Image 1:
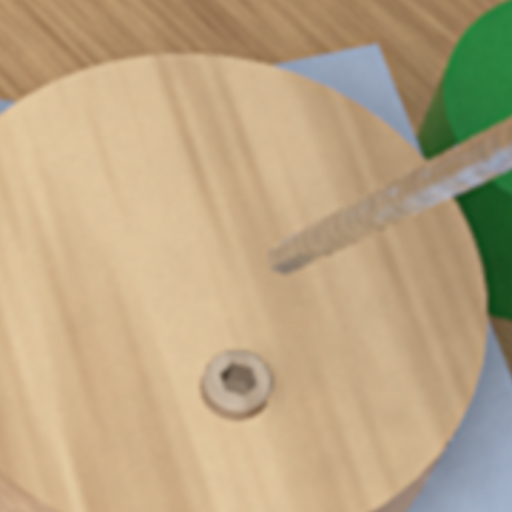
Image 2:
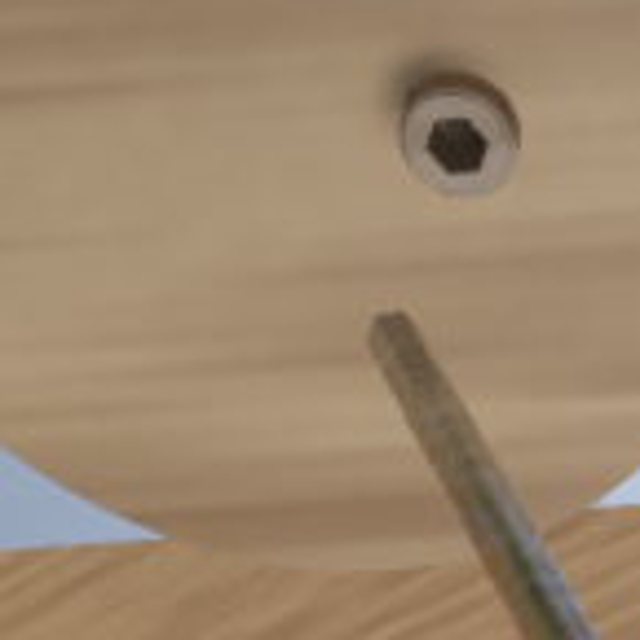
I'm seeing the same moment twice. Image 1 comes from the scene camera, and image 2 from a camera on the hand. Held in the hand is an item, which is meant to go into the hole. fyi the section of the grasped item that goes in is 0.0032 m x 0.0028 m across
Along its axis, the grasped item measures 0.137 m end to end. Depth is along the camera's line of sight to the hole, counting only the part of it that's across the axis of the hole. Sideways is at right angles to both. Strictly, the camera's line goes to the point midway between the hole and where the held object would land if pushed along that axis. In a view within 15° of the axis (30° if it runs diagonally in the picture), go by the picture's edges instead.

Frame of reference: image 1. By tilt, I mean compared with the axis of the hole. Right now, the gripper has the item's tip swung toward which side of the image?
Left
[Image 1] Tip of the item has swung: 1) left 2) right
1
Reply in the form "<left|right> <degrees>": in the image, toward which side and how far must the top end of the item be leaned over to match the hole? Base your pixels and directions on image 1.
left 13
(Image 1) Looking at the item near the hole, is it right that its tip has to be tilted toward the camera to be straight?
Yes
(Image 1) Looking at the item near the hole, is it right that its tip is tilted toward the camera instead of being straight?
No
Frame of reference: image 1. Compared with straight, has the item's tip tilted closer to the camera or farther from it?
Farther from the camera.
